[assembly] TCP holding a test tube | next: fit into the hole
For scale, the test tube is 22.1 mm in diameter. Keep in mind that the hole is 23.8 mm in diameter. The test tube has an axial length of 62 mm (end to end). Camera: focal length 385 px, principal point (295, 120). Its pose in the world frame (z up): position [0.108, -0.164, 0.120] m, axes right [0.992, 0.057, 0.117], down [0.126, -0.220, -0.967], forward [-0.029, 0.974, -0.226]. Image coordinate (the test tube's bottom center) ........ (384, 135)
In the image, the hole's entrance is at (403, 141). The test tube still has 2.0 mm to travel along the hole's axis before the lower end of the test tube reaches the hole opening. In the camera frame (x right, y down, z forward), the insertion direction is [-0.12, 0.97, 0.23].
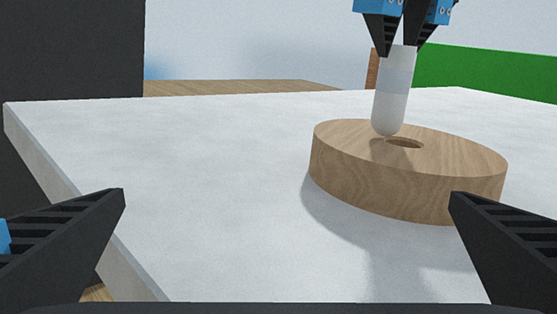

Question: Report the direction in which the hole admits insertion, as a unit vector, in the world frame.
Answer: [0.00, 0.00, -1.00]
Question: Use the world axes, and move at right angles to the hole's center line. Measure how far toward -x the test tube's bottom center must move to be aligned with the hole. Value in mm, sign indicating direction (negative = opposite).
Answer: -13.2
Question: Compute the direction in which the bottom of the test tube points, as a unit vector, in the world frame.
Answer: [0.00, 0.00, -1.00]
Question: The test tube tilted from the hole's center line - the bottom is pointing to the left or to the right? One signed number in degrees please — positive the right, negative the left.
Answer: 0
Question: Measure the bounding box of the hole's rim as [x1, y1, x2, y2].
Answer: [385, 136, 421, 147]
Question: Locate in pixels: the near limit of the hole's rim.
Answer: (403, 146)
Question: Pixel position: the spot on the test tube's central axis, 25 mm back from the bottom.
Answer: (390, 99)
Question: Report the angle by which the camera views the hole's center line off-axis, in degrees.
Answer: 76°
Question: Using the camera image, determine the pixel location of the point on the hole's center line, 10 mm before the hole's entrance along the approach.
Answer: (406, 127)
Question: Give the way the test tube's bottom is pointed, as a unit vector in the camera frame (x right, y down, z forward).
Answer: [-0.12, 0.97, 0.23]
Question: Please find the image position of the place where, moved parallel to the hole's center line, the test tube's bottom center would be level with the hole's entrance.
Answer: (383, 138)
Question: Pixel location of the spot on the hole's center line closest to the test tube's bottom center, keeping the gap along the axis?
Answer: (404, 139)
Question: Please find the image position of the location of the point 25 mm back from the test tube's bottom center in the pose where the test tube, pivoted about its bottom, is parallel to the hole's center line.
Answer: (390, 99)
